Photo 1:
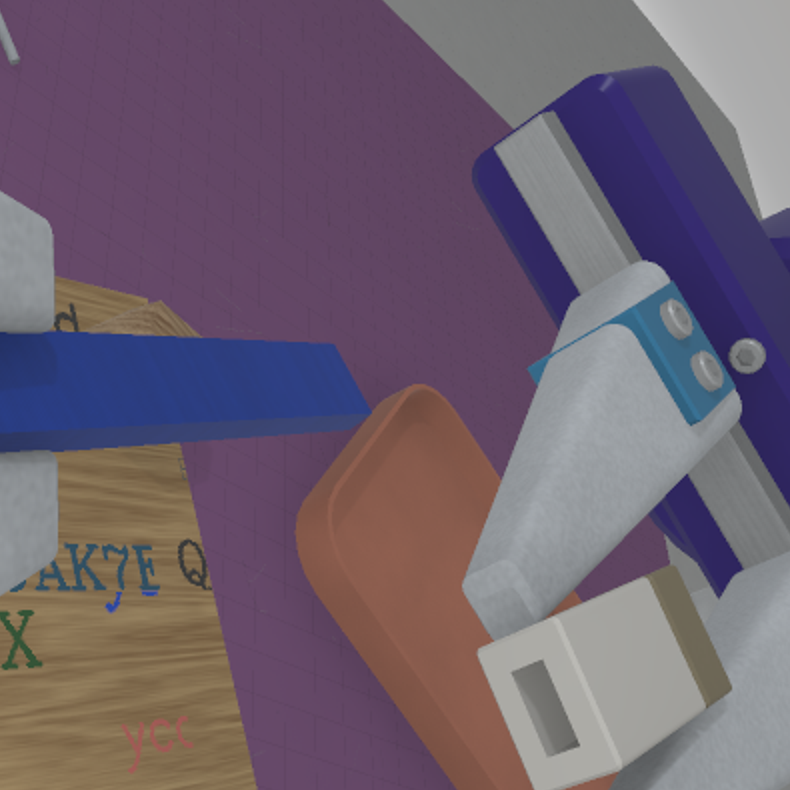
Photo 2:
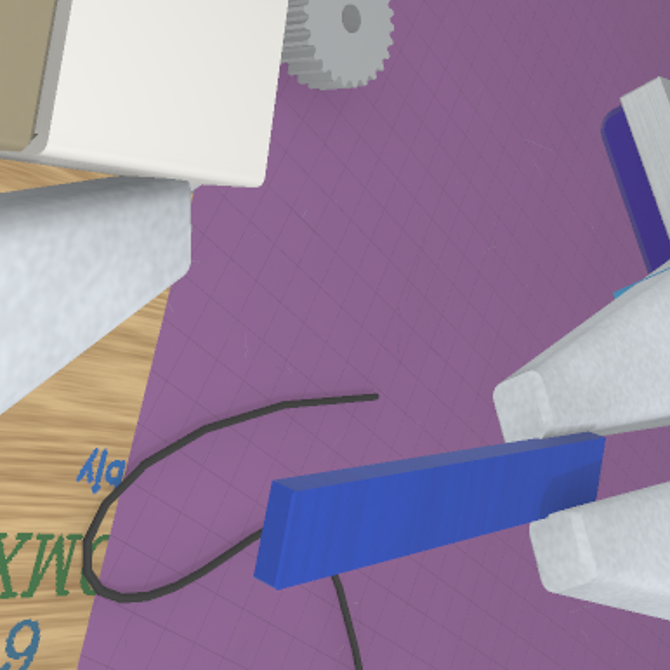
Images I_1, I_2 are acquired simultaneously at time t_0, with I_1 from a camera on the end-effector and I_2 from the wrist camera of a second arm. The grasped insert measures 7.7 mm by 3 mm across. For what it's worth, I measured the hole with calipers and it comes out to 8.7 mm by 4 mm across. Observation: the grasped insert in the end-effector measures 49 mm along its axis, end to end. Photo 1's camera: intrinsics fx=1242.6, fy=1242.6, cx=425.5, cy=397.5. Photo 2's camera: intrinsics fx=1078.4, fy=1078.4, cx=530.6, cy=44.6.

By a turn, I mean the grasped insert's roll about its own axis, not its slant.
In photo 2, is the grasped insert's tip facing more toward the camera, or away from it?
toward
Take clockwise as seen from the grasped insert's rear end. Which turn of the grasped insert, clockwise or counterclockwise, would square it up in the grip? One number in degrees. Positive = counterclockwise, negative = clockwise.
-32
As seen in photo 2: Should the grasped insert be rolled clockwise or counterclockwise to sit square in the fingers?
counterclockwise
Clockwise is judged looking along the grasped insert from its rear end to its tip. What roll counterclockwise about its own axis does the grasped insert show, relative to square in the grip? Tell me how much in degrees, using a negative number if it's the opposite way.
32
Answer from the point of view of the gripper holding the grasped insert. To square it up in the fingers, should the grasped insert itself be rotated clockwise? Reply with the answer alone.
yes
